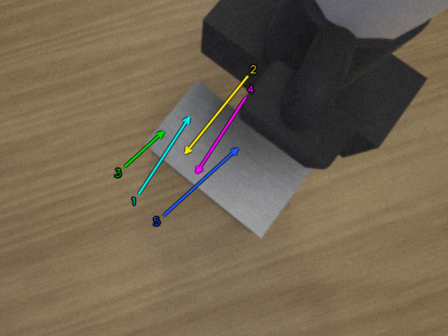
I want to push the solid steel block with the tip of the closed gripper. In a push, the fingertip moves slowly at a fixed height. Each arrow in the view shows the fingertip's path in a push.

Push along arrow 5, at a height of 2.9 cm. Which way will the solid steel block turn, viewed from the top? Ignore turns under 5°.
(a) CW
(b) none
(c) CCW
b
